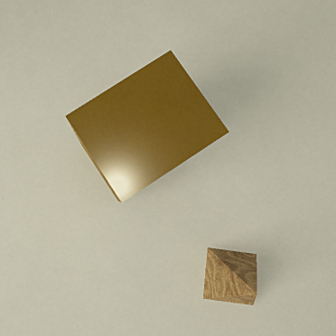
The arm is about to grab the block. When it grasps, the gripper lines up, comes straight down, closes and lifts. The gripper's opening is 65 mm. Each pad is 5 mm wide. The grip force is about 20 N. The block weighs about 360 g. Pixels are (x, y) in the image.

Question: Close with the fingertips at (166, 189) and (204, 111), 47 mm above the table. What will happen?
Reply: It slips out as the fingers close.
